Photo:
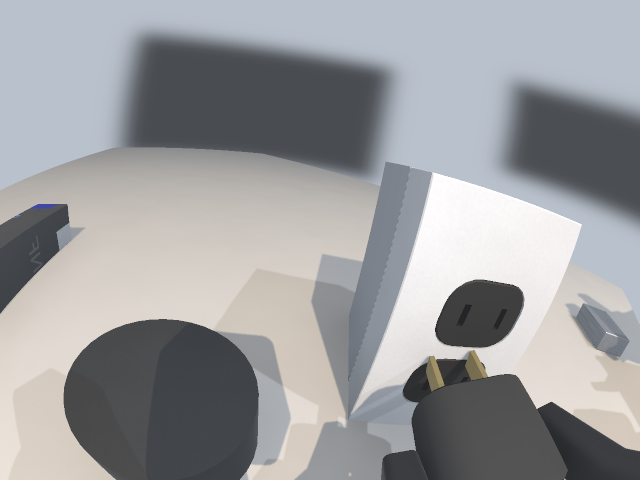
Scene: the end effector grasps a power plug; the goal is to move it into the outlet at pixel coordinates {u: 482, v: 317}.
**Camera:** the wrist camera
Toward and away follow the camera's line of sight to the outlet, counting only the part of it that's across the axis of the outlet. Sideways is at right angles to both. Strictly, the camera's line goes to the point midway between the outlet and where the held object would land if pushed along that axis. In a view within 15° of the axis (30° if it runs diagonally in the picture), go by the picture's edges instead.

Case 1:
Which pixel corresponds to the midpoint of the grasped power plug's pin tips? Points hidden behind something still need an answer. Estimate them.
(449, 360)
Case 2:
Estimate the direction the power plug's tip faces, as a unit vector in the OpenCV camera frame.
[0.10, -0.31, 0.94]
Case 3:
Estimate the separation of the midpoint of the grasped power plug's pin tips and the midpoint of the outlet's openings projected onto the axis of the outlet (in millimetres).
0.2
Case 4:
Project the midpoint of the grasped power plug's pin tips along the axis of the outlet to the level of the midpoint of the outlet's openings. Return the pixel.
(449, 360)
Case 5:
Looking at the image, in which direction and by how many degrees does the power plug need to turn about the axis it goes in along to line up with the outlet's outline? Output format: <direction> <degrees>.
clockwise 14
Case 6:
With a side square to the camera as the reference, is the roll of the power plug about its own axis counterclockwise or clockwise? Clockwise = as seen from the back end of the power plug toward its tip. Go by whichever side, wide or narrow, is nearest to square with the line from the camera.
Clockwise
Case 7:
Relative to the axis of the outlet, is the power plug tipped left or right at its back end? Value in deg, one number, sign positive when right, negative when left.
0
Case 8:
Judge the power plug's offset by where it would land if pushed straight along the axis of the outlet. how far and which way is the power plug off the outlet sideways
13.8 mm left
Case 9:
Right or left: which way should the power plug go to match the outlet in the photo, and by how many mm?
Right, 13.8 mm
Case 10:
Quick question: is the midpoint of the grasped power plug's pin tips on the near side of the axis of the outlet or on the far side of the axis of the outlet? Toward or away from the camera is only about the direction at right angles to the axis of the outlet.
Far side
